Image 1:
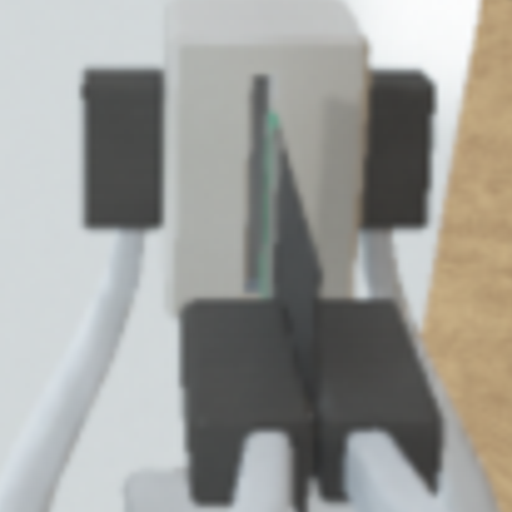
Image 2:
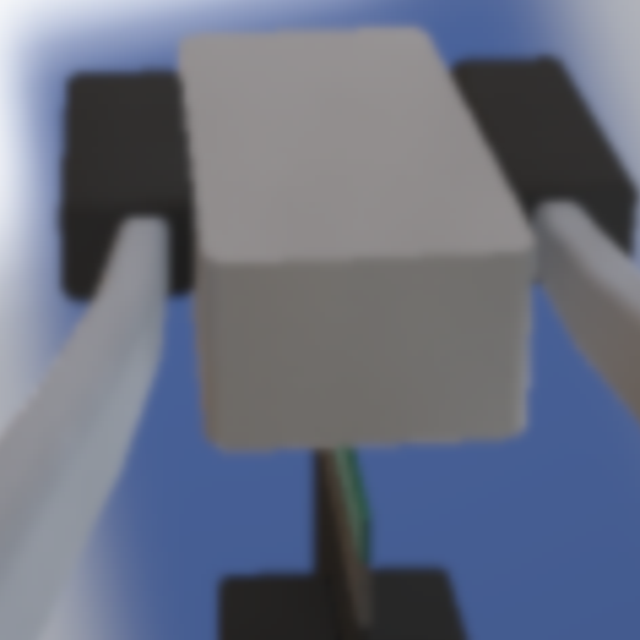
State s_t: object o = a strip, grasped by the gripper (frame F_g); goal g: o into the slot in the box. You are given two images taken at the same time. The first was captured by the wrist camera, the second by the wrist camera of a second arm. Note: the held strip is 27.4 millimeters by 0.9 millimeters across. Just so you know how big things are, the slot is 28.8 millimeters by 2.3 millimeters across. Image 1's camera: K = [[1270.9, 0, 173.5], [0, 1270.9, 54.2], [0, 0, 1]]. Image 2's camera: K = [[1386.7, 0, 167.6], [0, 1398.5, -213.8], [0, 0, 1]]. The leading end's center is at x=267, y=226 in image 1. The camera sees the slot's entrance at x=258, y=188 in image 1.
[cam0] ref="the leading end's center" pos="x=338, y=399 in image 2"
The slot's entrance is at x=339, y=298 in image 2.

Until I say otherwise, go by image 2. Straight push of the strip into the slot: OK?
Yes. It's lined up and straight, so guide it straight in.
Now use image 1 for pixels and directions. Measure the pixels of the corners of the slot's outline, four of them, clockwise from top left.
x=252, y=74, x=273, y=74, x=263, y=294, x=244, y=294
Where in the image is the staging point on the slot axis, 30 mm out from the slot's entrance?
x=290, y=322
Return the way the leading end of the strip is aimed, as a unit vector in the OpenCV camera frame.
[-0.04, -0.34, 0.94]
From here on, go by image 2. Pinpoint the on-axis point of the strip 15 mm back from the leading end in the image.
x=336, y=545
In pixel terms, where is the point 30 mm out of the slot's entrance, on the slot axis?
x=335, y=593
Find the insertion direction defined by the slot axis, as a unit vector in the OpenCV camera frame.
[-0.02, -0.97, -0.24]
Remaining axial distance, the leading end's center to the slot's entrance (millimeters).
9.9 mm
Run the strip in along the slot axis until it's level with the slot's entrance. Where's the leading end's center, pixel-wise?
x=339, y=298
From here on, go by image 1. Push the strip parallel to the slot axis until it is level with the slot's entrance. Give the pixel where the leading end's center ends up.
x=258, y=188
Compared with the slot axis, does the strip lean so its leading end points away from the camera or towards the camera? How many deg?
0.0°
